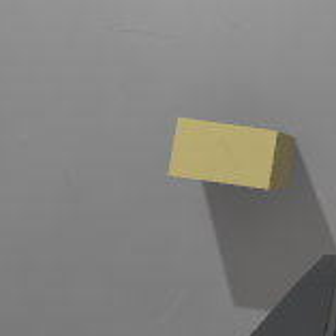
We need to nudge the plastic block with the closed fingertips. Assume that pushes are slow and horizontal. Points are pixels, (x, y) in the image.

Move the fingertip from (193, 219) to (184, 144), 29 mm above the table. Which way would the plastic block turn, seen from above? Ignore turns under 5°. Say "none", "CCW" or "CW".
CW
